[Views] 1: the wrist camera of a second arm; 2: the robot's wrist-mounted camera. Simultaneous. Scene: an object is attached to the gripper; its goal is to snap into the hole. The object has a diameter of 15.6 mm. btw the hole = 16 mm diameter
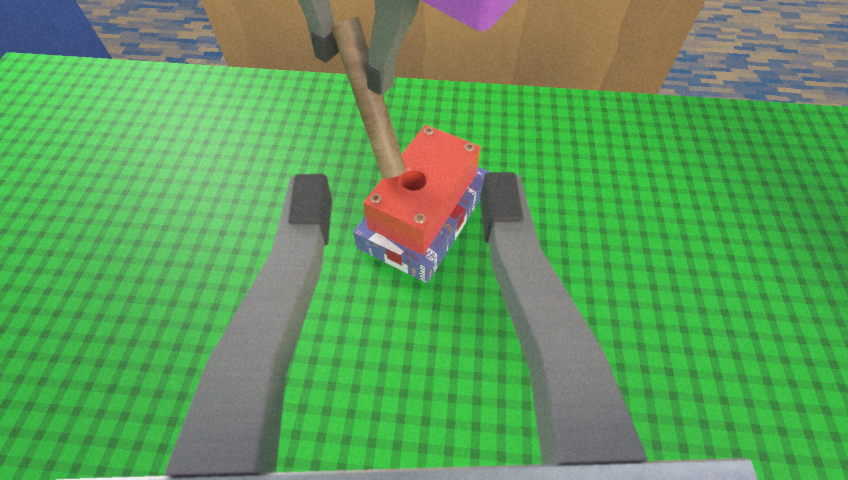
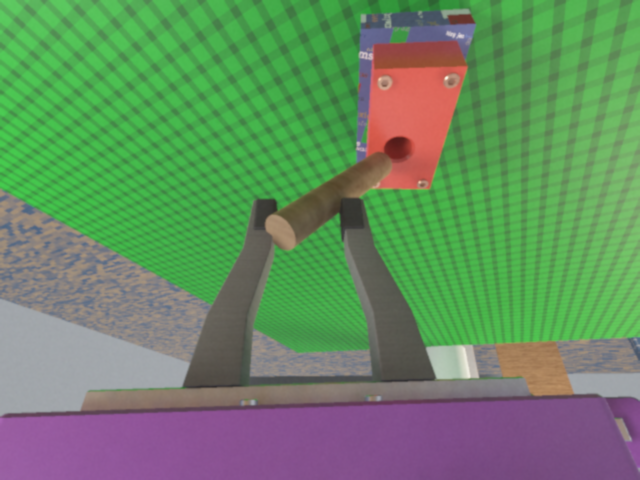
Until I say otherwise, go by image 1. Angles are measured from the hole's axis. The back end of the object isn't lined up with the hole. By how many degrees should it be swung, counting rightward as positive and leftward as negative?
+14°

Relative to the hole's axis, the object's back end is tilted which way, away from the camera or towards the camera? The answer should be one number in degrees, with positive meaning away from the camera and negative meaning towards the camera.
32

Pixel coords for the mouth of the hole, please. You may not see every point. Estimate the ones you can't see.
(413, 178)

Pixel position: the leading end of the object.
(393, 173)

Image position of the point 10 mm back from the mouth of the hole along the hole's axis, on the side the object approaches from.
(413, 167)

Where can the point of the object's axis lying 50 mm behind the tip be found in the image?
(366, 90)

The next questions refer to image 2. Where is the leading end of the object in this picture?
(379, 165)

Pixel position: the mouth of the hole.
(397, 149)

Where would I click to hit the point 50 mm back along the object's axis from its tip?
(331, 197)

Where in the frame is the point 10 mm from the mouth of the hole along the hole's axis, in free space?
(398, 161)

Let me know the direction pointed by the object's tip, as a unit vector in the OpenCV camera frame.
[0.58, -0.47, 0.66]

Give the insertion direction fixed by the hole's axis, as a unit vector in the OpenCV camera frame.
[0.09, -0.81, 0.58]

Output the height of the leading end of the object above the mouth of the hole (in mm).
5.6 mm

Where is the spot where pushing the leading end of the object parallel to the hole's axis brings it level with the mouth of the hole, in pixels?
(379, 158)

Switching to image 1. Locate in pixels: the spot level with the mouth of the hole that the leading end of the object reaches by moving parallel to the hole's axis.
(394, 179)

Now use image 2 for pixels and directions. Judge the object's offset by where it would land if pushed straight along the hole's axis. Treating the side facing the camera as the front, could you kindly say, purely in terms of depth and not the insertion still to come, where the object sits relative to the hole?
Behind it

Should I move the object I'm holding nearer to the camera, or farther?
I should move it nearer.
